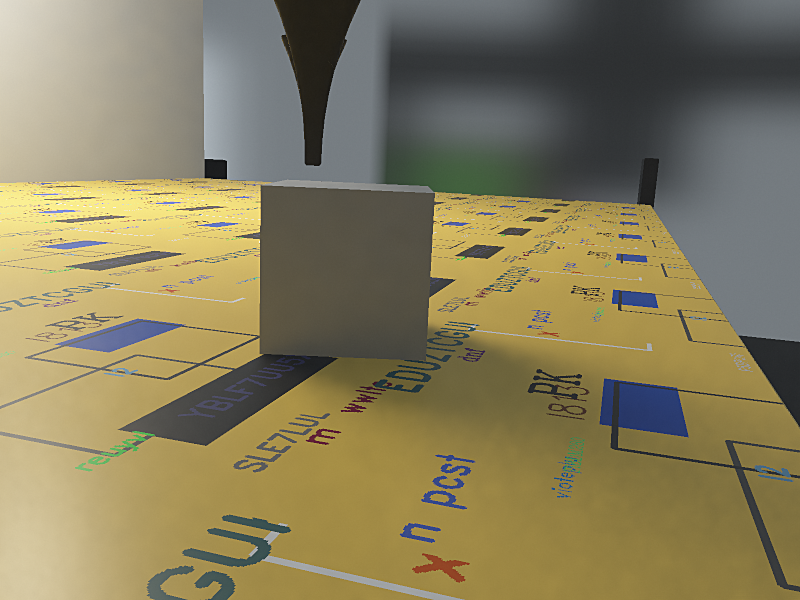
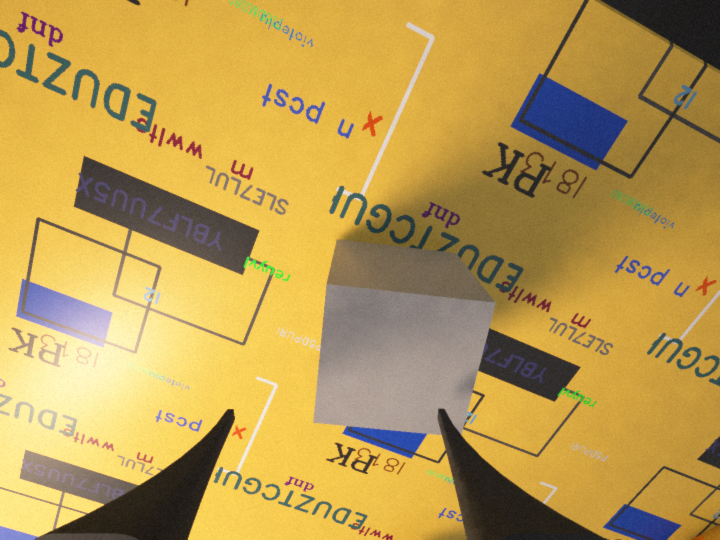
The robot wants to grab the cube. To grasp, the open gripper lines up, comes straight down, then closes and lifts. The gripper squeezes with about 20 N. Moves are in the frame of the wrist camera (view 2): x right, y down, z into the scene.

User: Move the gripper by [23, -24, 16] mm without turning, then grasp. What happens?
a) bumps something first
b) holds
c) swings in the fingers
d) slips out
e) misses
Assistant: b
